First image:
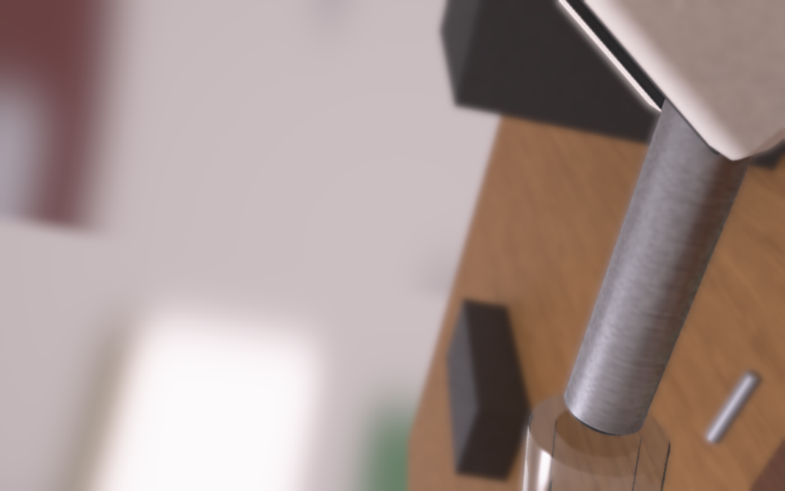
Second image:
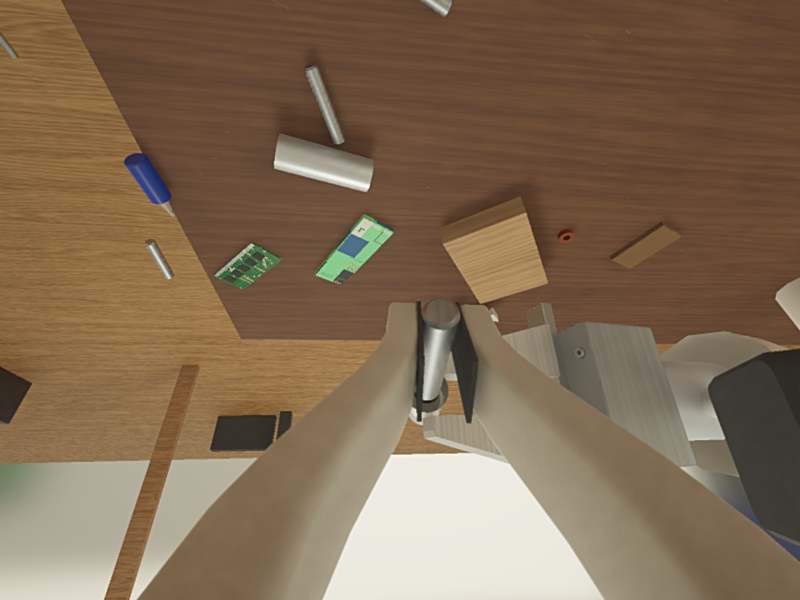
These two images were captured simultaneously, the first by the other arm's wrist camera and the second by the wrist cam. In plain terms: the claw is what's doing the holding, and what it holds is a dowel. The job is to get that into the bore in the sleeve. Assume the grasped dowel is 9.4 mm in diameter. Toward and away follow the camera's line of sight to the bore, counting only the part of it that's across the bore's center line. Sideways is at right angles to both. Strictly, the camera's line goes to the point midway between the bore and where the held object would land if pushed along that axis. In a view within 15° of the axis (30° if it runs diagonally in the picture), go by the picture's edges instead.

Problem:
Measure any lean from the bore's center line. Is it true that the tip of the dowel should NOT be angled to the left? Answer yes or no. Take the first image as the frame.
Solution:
yes
